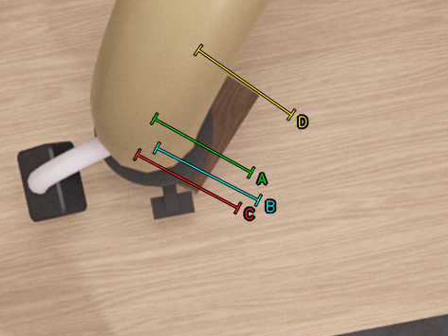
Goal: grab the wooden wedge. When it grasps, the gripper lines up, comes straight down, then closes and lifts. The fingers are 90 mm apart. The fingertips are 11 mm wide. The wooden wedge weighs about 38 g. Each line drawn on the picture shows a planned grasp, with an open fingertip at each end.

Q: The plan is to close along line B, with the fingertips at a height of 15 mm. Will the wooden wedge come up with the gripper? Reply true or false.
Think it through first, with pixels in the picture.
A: Open fingertips: (156, 148) and (258, 200)
Way in: clear.
The fingers overlap it by 18 mm from their tips.
Width at the pads: 33 mm
Once gripped, the pads press on it head-on.
Weight: about 38 g
Center of mass: (201, 147), 17 mm horizontally from the middle of where it's gripped
The pads can hold that.
Answer: true
